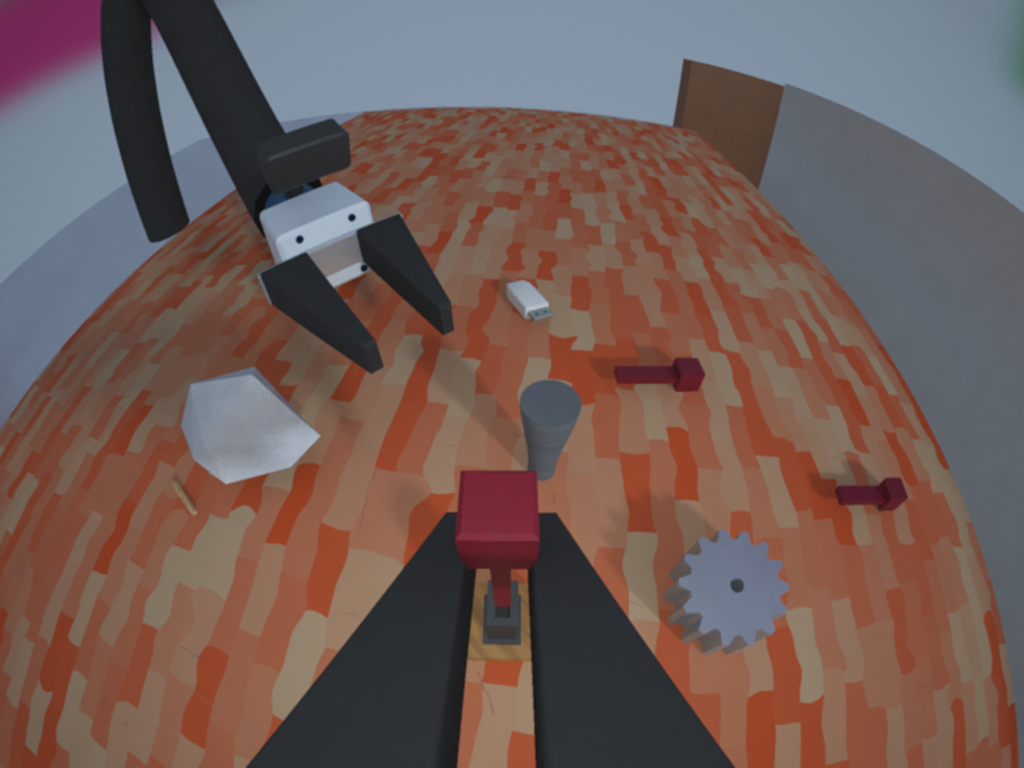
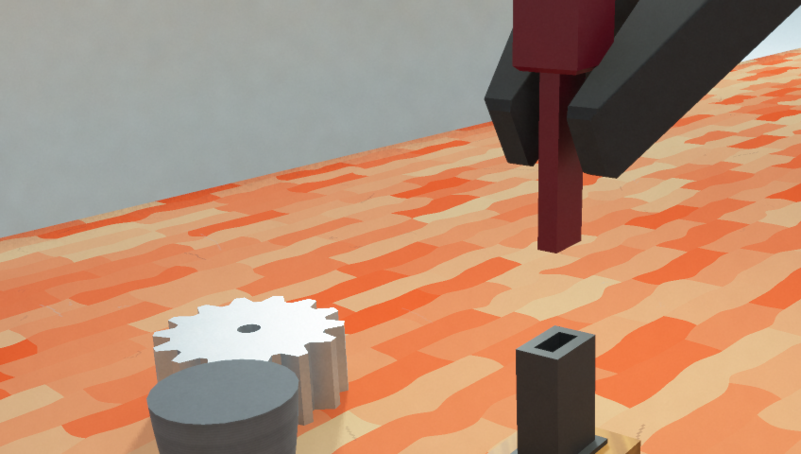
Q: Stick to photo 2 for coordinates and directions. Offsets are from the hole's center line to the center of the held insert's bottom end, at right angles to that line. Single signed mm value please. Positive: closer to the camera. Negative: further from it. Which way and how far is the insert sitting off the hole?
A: -1
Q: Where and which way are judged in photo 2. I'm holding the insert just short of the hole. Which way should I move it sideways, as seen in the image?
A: Left.
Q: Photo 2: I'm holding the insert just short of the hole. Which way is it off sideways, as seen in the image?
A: Right.
